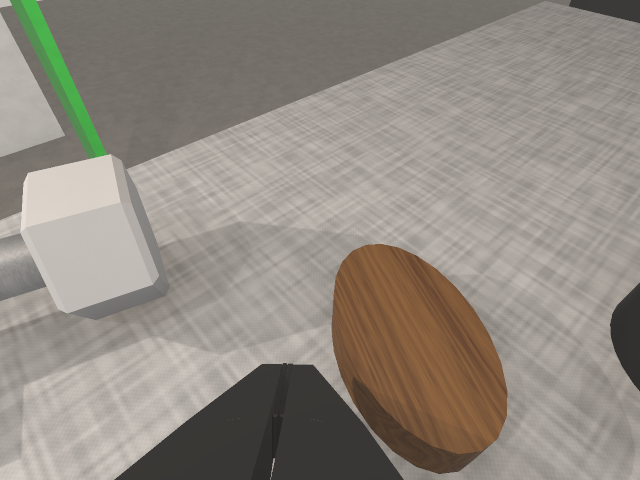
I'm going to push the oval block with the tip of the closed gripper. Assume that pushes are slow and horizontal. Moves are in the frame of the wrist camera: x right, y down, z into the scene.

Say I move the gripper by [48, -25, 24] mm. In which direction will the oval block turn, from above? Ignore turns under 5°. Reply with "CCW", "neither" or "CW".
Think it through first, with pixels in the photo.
The push goes from [287, 380] to [408, 299].
In the photo, it goes mostly right.
The center of mass is at [406, 343]. Projected to the push's height, it's at [409, 334].
The push's line passes above the center of mass.
Pushing right, above the center of mass, turns it clockwise.
Answer: CW

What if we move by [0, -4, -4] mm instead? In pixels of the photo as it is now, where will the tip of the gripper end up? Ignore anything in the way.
[286, 372]
